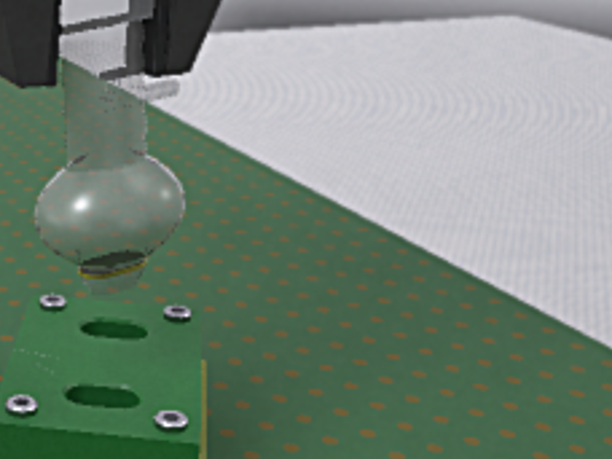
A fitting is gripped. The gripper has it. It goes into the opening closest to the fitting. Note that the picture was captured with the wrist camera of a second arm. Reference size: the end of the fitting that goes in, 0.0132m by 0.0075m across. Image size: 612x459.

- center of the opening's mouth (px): (102, 394)
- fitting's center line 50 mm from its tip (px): (100, 14)
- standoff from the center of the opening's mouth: 21 mm
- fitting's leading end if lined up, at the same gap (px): (110, 296)
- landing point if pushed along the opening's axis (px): (105, 382)

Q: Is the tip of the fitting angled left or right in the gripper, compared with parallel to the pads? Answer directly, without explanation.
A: right

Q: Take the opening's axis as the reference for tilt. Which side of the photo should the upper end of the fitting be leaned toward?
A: The right.

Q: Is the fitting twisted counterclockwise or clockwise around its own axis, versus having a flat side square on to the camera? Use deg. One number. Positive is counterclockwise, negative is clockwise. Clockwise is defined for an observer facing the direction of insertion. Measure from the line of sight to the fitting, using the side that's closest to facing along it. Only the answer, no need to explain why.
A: 27

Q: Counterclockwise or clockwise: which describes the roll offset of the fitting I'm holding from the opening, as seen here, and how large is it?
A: Counterclockwise, 32°.

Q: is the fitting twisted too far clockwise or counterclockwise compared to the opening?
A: counterclockwise

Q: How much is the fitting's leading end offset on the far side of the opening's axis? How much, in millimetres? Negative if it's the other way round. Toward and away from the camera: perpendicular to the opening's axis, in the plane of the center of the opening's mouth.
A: 5

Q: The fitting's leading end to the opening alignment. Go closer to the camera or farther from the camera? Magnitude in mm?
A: closer, 5 mm

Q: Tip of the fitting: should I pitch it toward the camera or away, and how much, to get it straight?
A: Toward, 3°
